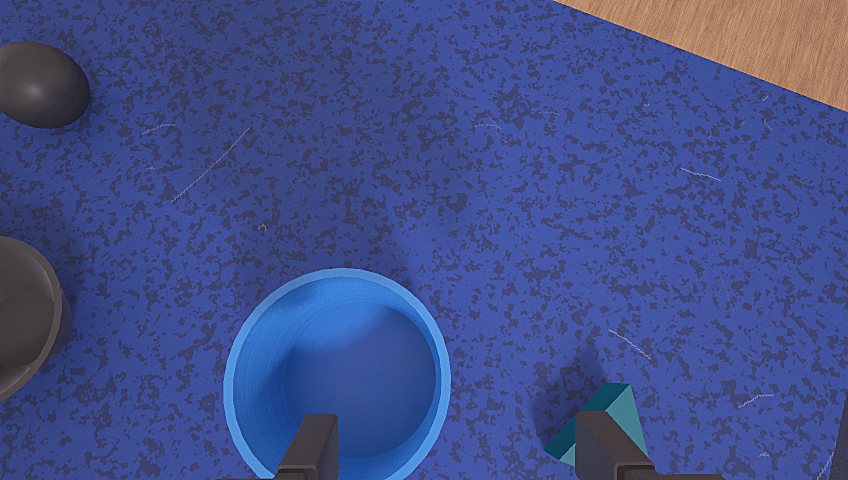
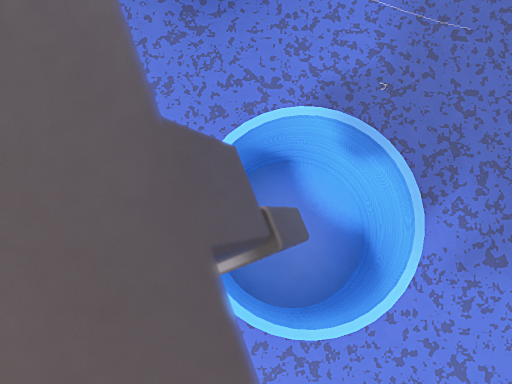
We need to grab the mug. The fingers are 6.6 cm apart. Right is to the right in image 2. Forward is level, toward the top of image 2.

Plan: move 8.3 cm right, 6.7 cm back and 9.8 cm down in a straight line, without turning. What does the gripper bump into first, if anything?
The mug
